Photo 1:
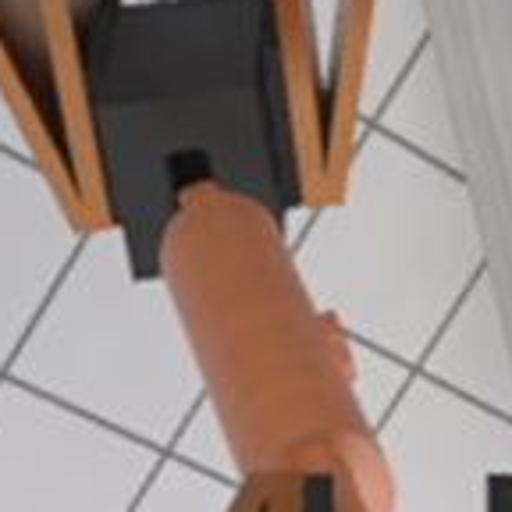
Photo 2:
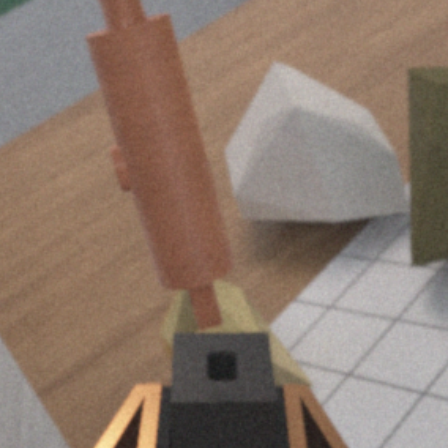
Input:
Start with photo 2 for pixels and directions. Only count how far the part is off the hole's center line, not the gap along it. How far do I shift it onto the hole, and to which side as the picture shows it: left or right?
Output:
1.4 mm to the right
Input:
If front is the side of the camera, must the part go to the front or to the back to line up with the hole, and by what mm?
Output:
To the back, 0.7 mm.
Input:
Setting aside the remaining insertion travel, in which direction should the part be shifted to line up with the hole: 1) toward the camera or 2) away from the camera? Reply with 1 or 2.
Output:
2
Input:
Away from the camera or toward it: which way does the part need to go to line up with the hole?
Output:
away
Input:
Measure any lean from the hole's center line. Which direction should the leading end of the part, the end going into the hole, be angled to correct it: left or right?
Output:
left
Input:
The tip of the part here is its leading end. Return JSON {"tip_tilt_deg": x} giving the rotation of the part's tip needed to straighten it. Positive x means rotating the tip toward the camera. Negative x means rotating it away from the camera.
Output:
{"tip_tilt_deg": -10}
